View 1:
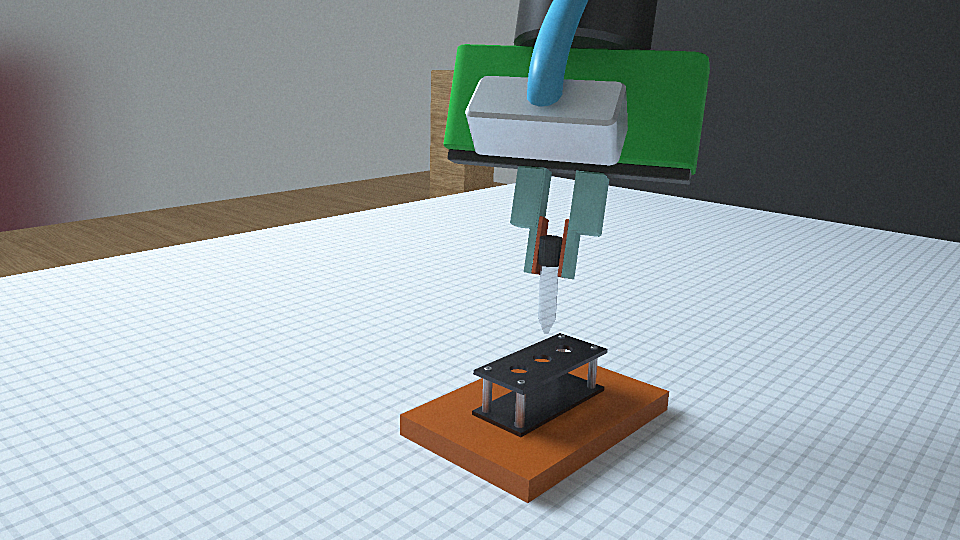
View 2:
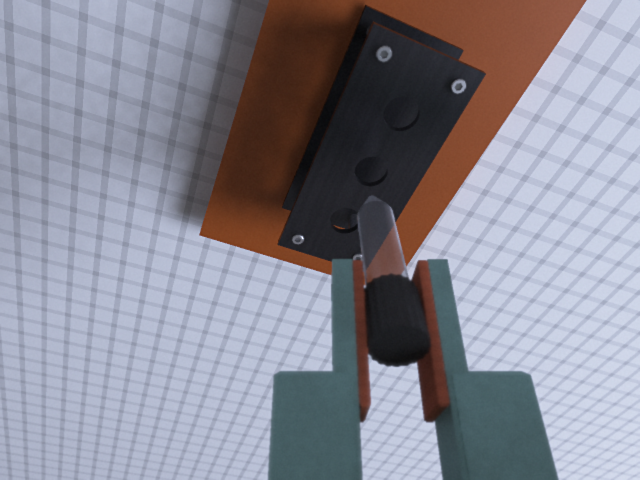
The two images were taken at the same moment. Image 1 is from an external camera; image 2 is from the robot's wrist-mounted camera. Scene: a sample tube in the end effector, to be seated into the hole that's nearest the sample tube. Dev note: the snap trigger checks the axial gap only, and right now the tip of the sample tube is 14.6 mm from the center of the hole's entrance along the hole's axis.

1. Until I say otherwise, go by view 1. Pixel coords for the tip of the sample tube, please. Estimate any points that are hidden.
(545, 333)
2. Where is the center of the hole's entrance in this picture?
(542, 358)
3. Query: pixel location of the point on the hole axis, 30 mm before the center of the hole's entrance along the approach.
(545, 306)
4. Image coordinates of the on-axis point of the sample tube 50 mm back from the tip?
(550, 244)
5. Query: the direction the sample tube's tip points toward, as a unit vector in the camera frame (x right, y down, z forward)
[-0.03, 0.96, 0.29]
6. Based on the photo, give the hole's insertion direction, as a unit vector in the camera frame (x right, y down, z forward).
[-0.03, 0.96, 0.28]
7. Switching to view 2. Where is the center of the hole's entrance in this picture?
(371, 171)
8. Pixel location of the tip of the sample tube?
(371, 199)
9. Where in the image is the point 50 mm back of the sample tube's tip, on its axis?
(396, 333)
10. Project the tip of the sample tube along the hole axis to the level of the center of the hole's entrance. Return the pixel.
(367, 174)
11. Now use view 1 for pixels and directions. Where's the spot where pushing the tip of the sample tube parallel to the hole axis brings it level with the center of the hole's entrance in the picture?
(544, 358)
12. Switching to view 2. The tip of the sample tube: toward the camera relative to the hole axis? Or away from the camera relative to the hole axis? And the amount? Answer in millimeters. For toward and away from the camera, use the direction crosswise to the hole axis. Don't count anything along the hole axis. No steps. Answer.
Away, 0.6 mm
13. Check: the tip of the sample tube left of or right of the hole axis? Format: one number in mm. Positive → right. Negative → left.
-1.2
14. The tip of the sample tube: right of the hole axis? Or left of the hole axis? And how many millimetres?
Left, 1.2 mm
